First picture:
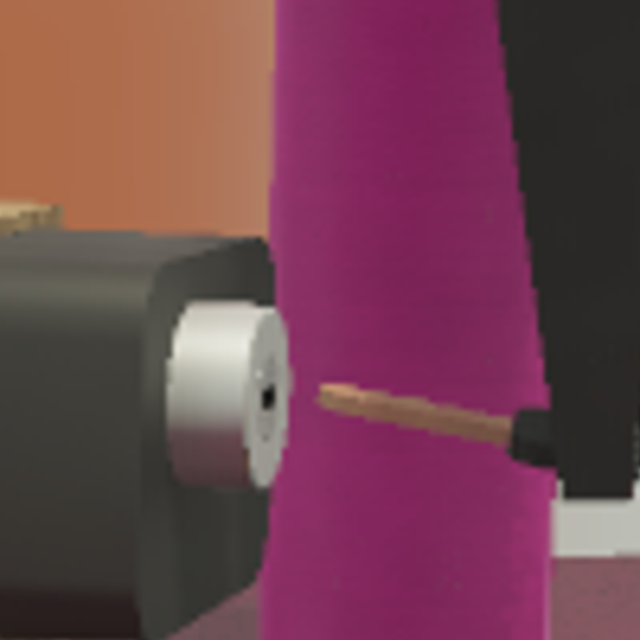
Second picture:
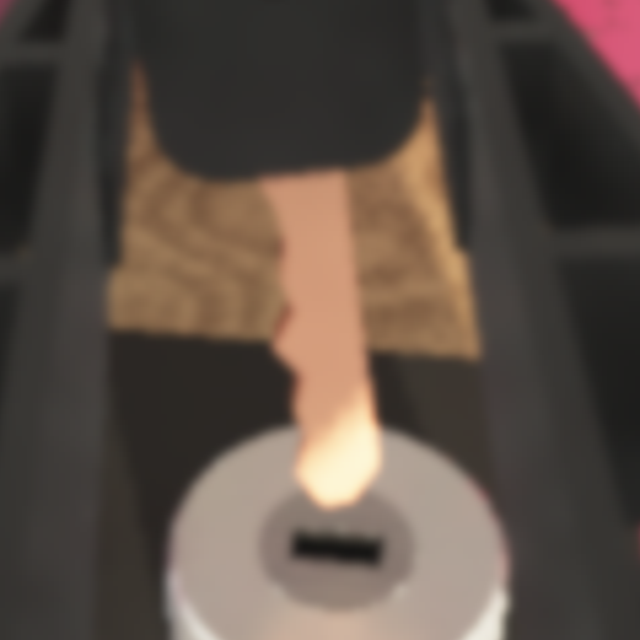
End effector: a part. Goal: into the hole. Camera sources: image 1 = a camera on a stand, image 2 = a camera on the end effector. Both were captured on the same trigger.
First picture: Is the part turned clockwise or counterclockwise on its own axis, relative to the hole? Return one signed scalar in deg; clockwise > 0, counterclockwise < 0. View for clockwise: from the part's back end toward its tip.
-8
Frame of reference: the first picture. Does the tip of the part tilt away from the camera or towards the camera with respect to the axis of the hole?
towards
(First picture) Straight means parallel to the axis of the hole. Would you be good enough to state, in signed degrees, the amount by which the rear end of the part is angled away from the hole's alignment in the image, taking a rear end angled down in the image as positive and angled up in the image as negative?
+9°
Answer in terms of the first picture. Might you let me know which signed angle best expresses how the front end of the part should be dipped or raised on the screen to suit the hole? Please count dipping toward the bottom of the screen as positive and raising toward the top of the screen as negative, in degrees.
+9°
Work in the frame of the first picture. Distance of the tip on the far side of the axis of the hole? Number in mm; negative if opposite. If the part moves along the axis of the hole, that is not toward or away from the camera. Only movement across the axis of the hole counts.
0.0
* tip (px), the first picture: [319, 392]
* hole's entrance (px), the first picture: [268, 398]
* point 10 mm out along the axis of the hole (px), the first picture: [333, 400]
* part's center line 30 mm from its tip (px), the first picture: [515, 432]
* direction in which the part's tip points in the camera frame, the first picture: [-0.97, -0.20, -0.11]
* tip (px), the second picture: [336, 490]
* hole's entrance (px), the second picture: [337, 547]
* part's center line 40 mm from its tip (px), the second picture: [279, 37]
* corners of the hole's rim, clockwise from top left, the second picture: [292, 526], [384, 535], [382, 568], [288, 559]
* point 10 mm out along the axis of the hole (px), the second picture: [339, 460]
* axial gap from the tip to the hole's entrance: 7.8 mm
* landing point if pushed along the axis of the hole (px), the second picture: [334, 557]
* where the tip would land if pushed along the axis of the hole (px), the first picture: [269, 390]
